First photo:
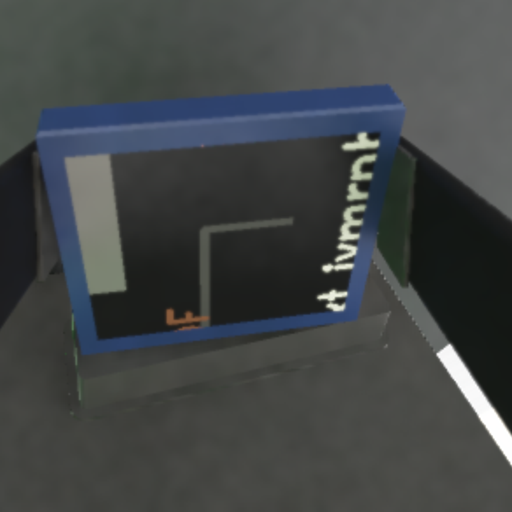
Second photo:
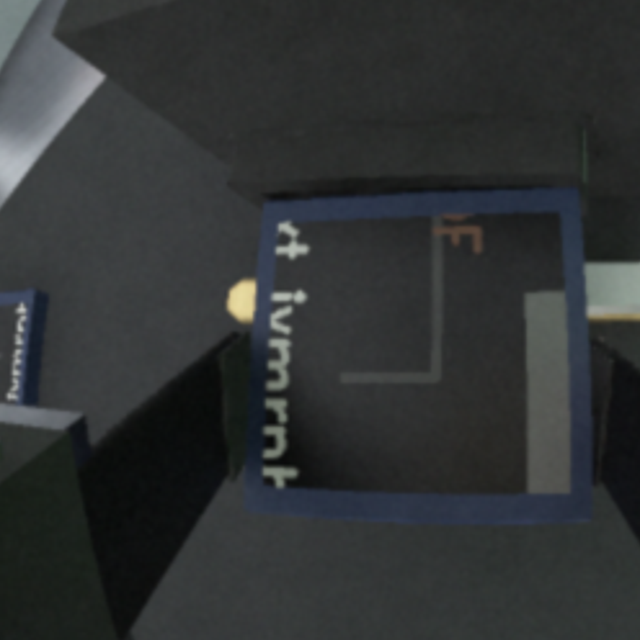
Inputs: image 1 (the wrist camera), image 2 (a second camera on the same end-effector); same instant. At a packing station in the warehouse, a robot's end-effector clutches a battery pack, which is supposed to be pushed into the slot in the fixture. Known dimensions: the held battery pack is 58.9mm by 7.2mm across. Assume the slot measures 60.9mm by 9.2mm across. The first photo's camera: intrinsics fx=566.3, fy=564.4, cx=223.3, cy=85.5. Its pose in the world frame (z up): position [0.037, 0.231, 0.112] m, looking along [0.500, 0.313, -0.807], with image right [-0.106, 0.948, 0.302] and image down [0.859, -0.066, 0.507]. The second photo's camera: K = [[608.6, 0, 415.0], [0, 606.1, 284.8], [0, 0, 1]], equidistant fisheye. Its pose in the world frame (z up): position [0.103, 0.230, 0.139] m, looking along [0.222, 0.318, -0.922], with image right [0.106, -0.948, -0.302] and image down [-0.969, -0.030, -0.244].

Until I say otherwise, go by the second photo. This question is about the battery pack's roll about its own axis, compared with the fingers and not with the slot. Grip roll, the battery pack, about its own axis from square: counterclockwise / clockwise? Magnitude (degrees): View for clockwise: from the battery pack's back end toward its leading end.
counterclockwise, 9°
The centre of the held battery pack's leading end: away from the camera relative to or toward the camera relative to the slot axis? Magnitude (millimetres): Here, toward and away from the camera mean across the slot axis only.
toward, 8 mm
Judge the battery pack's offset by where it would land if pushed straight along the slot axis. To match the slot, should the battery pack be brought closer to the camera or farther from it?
Farther
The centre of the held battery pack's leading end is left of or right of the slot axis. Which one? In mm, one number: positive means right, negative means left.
3
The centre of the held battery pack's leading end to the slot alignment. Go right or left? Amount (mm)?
left, 3 mm
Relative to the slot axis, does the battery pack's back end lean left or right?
right
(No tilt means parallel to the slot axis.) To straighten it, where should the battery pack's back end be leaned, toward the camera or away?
It should be leaned away from the camera.
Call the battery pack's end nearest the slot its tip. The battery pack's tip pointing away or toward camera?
away
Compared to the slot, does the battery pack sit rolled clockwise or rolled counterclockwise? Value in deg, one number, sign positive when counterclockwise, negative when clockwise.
-9
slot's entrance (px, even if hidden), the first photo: (235, 302)
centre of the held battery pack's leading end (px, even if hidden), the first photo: (221, 323)
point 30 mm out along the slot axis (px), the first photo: (252, 206)
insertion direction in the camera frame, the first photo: [-0.11, 0.86, 0.50]
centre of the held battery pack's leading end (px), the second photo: (418, 199)
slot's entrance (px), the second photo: (401, 197)
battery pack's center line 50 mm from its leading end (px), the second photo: (414, 473)
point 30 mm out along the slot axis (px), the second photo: (384, 344)
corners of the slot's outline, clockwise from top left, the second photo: (262, 193), (551, 187), (555, 205), (283, 208)
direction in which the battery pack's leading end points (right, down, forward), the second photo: [0.01, -0.96, 0.27]
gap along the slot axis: 3 mm
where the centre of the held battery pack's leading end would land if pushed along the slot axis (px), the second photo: (419, 183)
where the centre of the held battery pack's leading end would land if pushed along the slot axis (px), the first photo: (219, 332)
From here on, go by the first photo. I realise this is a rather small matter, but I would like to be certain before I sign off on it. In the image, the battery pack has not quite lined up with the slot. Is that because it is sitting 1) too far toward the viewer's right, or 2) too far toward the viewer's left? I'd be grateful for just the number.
2
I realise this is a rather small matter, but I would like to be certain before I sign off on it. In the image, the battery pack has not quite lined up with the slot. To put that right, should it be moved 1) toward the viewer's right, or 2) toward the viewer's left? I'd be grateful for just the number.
1
